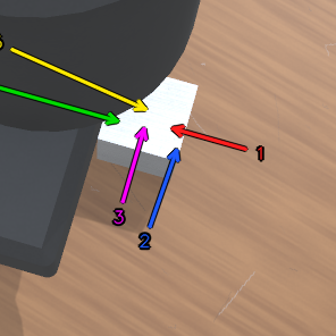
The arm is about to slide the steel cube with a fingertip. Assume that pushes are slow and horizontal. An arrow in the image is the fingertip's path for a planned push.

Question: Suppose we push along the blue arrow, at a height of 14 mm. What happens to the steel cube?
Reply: It slides, and turns counterclockwise by about 20° (seen from above).
